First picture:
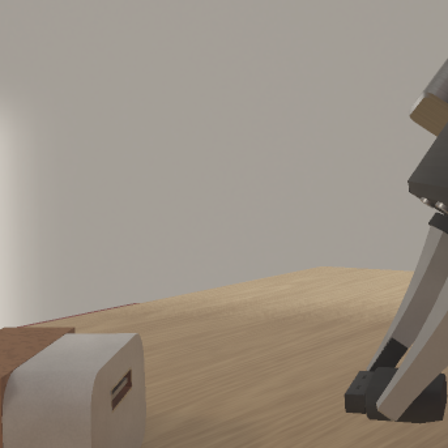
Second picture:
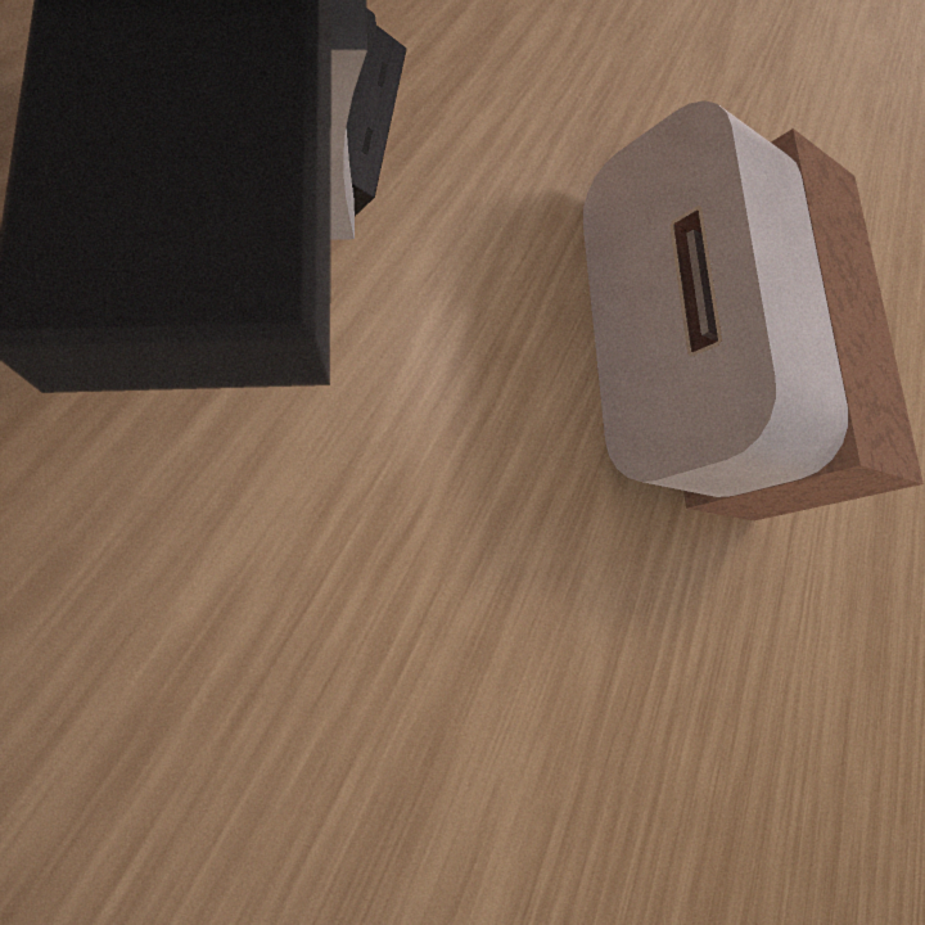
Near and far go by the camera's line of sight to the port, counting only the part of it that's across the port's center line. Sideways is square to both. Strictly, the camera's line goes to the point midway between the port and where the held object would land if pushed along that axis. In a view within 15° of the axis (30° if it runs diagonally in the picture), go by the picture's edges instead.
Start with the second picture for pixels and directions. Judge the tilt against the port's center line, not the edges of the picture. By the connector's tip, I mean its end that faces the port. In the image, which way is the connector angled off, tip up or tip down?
Tip down

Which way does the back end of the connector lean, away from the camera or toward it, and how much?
Away from the camera, 9 degrees.

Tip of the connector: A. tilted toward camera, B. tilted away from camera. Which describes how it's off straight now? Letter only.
A
